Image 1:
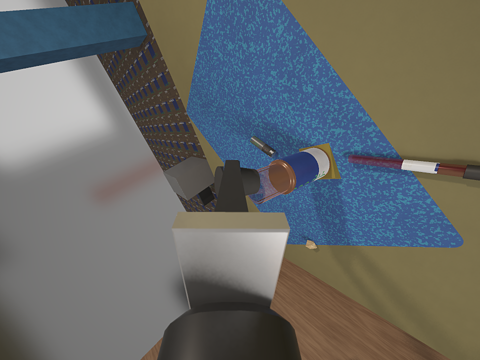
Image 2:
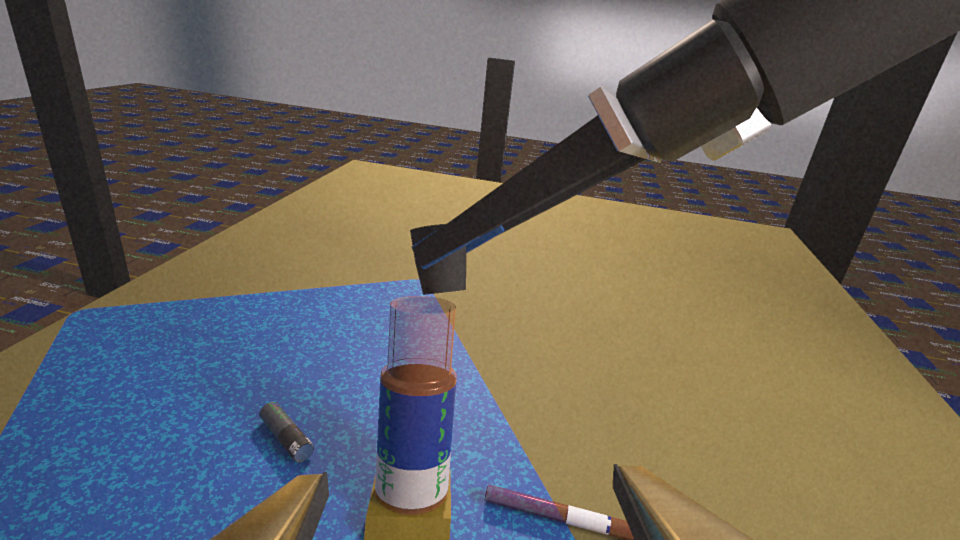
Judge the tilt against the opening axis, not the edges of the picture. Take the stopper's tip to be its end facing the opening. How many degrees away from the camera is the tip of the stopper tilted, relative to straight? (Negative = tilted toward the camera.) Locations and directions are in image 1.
-7°
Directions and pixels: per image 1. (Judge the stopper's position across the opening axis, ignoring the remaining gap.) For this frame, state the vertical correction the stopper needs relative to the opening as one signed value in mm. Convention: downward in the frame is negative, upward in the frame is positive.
-7 mm
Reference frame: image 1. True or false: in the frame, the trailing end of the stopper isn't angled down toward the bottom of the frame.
True
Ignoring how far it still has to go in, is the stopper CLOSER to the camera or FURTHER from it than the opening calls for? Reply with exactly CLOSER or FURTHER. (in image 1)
CLOSER
